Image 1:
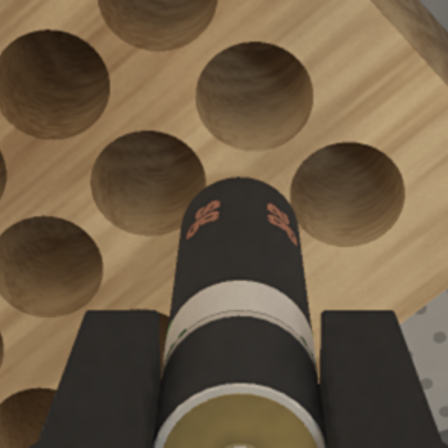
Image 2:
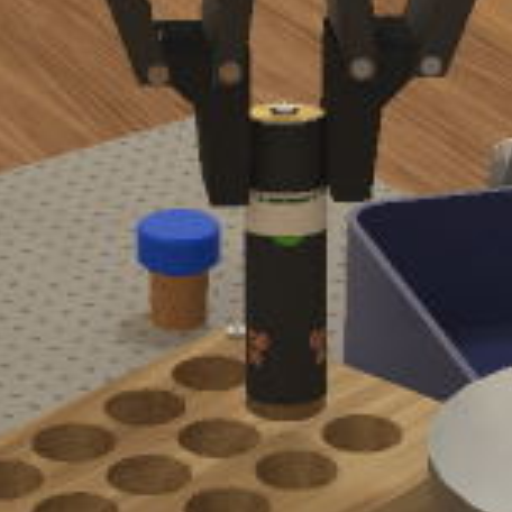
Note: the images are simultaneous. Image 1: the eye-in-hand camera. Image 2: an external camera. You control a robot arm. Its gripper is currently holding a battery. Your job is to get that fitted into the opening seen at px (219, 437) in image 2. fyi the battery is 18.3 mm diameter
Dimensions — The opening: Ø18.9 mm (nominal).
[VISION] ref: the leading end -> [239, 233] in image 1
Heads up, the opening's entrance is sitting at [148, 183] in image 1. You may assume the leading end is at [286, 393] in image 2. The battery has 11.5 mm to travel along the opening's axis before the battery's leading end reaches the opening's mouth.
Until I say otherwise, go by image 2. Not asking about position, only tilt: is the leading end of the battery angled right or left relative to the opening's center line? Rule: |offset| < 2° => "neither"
neither

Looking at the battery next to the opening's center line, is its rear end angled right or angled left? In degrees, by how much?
1° left

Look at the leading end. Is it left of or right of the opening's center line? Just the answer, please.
Right

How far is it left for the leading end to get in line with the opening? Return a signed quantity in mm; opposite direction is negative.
15.0

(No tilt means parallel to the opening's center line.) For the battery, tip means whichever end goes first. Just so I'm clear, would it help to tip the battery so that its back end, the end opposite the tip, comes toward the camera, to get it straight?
Yes

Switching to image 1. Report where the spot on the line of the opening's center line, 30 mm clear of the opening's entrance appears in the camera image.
[133, 287]

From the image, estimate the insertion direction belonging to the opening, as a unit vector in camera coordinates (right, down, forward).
[0.00, -0.25, 0.97]

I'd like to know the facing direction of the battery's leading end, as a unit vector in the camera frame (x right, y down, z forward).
[0.00, -0.10, 1.00]

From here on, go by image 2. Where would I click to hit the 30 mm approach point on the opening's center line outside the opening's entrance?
[219, 318]

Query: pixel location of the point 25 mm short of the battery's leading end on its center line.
[285, 287]

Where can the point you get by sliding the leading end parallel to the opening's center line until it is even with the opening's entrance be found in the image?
[286, 438]

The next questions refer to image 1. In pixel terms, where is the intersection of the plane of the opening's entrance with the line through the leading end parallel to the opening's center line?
[239, 197]

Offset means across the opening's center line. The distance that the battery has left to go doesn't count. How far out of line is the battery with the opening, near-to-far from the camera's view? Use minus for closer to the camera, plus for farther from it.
+1.2 mm

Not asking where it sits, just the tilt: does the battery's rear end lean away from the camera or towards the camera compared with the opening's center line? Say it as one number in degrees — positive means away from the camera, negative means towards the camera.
-9

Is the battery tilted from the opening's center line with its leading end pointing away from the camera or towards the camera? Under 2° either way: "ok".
Away

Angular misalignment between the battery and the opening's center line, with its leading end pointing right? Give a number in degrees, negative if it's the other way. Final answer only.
1

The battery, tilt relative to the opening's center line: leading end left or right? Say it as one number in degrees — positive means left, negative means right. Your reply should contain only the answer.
-1
